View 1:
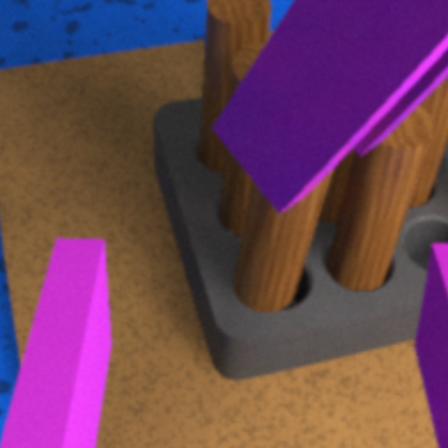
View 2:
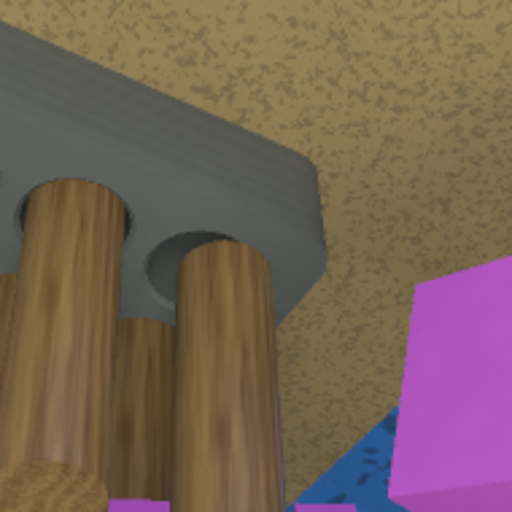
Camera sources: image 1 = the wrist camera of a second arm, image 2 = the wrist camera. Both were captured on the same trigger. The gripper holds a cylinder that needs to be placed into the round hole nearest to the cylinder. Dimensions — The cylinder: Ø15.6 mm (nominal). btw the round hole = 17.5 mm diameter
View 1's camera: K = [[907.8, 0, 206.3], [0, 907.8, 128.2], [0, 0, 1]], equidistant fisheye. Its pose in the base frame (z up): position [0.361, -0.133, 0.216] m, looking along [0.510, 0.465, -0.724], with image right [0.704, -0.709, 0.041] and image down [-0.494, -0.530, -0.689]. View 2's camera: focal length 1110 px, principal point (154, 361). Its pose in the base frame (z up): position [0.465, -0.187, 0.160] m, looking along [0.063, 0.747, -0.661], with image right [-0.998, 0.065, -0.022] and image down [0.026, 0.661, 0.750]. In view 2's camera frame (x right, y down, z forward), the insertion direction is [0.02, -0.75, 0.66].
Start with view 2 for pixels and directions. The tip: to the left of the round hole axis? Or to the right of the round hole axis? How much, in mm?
right, 3.9 mm

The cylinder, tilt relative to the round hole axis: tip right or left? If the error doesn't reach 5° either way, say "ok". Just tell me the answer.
ok

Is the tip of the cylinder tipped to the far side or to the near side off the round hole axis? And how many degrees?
far side, 3.1°
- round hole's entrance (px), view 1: (275, 278)
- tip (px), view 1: (264, 285)
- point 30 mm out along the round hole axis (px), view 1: (288, 202)
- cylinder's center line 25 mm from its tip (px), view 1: (279, 226)
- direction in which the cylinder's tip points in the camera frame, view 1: [-0.08, 0.66, 0.74]
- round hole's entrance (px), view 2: (200, 274)
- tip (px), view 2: (224, 277)
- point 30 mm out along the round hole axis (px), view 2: (201, 419)
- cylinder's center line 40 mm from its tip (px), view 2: (227, 469)
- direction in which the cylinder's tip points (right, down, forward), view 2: [0.03, -0.71, 0.70]
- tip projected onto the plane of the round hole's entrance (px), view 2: (224, 275)
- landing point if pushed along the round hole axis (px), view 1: (263, 286)

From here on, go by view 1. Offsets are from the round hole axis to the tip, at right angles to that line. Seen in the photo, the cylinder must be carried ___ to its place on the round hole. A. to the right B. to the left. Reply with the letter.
A

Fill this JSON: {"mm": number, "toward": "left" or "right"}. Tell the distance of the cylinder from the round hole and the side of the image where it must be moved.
{"mm": 2.4, "toward": "right"}
